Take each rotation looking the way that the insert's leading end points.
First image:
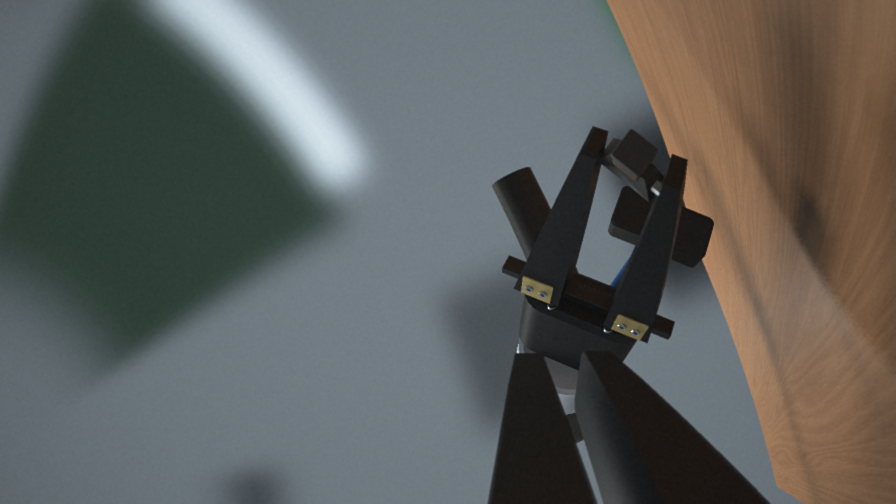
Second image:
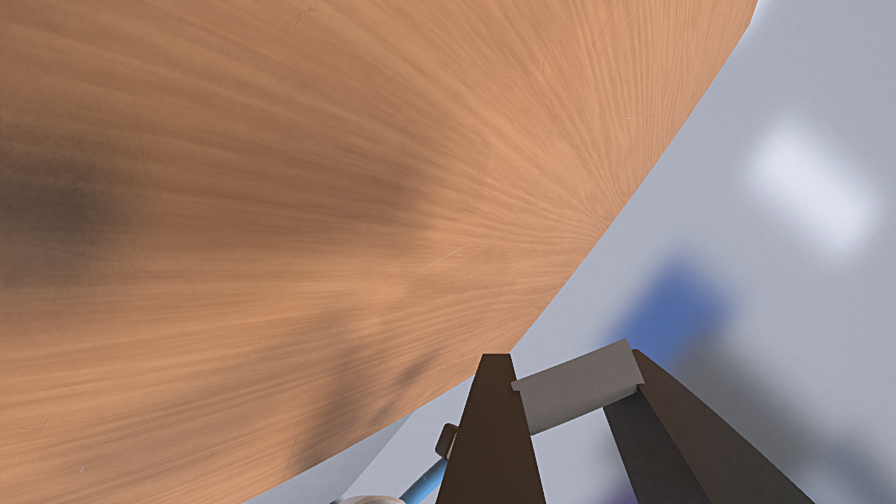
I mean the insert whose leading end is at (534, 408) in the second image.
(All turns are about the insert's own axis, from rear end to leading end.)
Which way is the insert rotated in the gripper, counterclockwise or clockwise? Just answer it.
Counterclockwise
